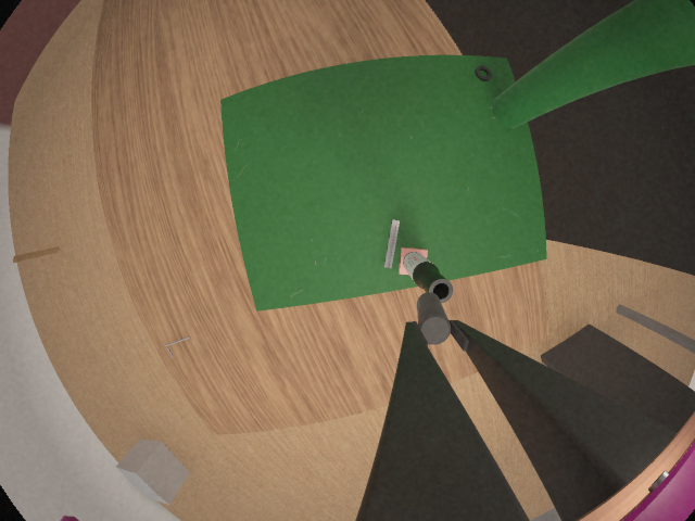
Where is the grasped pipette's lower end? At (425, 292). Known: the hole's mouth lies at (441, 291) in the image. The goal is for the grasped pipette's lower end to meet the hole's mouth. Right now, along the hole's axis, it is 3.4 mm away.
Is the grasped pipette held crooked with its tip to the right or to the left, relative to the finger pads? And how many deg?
right, 13°
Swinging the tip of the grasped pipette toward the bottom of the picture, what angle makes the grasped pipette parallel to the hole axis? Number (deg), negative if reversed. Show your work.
Tip at (425, 292)
50 mm back along its center line: (430, 311)
If it were straight, that would be at (445, 319)
The difference has a component of 8.3 px toward the top of the picture
At about 1.69 px/mm, that's 8.3 / 1.69 = 4.9 mm
Its rear end leans asin(4.9 / 50) = 6° that way, so its tip points toward the bottom of the picture
Answer: -6
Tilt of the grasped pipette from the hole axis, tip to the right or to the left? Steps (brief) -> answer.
Tip at (425, 292)
50 mm back along its center line: (430, 311)
If it were straight, that would be at (445, 319)
The difference has a component of 15.3 px to the left
At about 1.73 px/mm, that's 15.3 / 1.73 = 8.8 mm
Its rear end leans asin(8.8 / 50) = 10° that way, so its tip points to the right
Answer: right
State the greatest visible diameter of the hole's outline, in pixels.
17 px
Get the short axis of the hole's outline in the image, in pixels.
15 px
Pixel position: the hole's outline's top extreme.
(441, 283)
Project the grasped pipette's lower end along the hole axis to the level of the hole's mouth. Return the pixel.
(424, 291)
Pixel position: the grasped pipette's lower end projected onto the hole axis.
(442, 292)
